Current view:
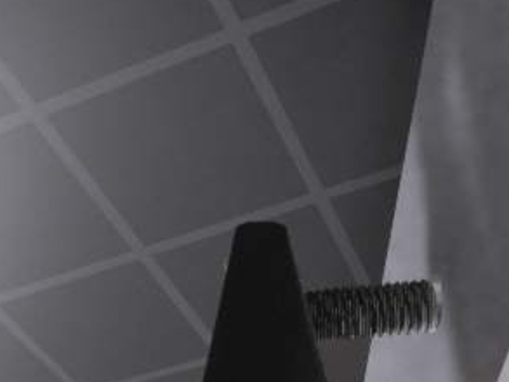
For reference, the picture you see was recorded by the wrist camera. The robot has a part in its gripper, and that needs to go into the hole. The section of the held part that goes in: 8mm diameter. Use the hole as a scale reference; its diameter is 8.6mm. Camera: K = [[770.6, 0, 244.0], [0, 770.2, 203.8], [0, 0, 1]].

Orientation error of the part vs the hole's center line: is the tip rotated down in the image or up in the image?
up
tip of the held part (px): [431, 305]
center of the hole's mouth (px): [434, 298]
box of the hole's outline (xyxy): [427, 269, 442, 328]
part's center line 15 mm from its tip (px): [328, 314]
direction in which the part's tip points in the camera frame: [1.00, -0.08, 0.02]
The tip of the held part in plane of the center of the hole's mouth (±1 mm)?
yes
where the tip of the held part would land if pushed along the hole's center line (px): [434, 305]
